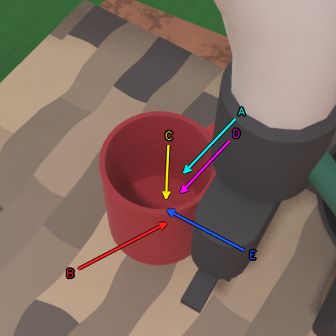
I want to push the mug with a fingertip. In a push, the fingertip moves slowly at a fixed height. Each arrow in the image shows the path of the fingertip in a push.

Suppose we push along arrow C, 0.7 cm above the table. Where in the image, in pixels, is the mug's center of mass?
[165, 190]

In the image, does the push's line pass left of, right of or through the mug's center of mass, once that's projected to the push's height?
Through it

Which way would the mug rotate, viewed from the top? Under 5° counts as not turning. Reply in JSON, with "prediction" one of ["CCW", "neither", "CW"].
{"prediction": "neither"}
